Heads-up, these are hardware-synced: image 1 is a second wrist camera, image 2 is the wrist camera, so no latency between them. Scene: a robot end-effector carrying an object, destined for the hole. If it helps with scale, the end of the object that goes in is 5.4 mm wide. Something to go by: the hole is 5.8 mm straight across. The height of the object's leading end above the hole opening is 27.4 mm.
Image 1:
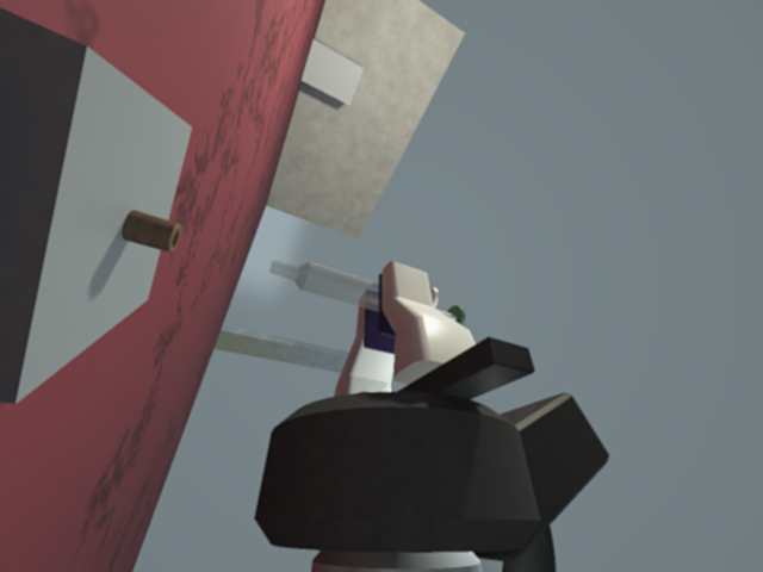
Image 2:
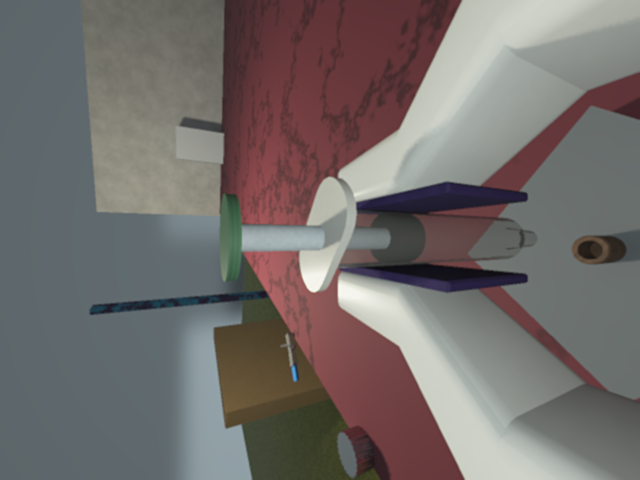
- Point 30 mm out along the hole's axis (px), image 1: (279, 269)
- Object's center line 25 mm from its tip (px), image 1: (340, 286)
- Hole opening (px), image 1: (175, 238)
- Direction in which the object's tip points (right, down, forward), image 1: [-0.89, -0.28, -0.36]

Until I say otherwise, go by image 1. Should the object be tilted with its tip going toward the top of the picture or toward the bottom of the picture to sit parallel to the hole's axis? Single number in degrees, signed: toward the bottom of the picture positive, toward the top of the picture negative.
0.0

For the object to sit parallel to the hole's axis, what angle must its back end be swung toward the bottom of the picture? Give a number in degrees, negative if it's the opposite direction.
0.0
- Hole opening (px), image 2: (589, 249)
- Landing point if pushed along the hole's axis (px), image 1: (179, 239)
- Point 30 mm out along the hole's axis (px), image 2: (534, 251)
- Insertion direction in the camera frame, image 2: [0.90, 0.00, 0.43]
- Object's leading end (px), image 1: (271, 266)
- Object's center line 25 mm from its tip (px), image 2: (465, 238)

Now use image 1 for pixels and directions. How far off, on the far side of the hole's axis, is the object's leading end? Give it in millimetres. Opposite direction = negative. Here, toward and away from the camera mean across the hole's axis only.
4
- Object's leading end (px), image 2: (528, 238)
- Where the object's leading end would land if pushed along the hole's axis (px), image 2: (577, 238)
